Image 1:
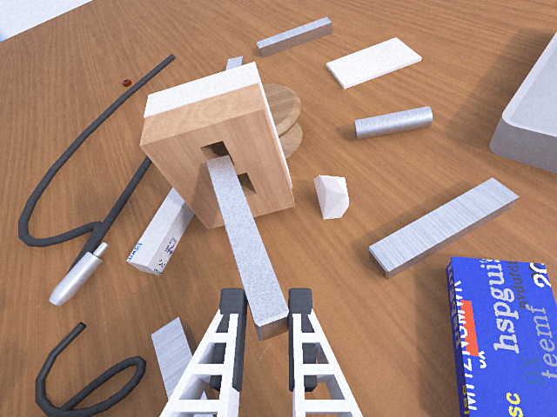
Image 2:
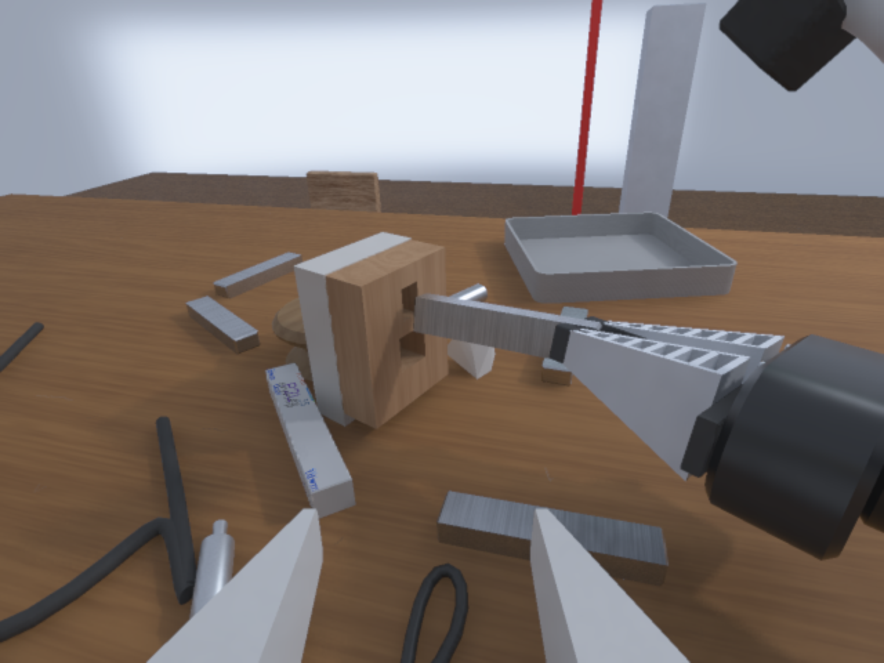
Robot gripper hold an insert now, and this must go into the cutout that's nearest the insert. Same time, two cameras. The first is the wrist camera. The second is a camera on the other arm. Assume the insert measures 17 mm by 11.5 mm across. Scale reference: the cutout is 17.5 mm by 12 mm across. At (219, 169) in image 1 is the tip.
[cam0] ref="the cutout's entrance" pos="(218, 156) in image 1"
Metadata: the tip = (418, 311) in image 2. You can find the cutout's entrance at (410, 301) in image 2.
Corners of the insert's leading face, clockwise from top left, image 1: (208, 160), (226, 155), (230, 177), (213, 181)
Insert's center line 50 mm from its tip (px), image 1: (246, 246)
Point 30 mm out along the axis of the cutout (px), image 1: (219, 201)
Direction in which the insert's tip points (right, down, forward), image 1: [-0.34, -0.70, 0.62]
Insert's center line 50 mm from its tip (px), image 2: (517, 329)
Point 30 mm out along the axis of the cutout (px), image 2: (460, 316)
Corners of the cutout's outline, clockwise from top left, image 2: (401, 289), (417, 281), (418, 313), (403, 322)
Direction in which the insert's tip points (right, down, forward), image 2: [-0.91, -0.18, 0.38]
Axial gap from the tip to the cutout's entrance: 5 mm
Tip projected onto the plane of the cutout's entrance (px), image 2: (409, 309)
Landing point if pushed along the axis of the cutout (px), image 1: (219, 161)

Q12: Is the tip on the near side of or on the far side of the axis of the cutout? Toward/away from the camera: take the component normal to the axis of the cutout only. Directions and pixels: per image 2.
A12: Far side

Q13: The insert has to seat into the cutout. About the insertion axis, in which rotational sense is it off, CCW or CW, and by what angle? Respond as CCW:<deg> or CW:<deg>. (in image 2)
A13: CW:13

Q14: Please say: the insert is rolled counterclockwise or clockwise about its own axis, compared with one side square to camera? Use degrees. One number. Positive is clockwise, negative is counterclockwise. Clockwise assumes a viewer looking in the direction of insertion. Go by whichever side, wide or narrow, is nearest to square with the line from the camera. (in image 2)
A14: -16

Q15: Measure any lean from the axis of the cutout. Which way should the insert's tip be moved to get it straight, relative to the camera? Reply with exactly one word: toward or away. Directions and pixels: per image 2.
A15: away

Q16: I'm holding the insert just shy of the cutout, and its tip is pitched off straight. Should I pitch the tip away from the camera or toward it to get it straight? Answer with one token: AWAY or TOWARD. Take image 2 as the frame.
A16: AWAY

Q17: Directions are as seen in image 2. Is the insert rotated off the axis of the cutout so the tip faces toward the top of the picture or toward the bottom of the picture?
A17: Down

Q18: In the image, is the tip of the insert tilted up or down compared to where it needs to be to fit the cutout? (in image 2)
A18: down

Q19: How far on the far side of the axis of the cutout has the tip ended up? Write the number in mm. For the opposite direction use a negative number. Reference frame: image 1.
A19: 4

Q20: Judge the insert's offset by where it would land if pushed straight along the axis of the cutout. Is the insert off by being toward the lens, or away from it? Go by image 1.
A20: Away from the lens, 4 mm.

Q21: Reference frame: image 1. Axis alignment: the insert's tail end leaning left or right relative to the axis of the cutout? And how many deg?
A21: Right, 11°

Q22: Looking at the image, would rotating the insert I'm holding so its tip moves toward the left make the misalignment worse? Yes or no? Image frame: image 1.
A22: Yes
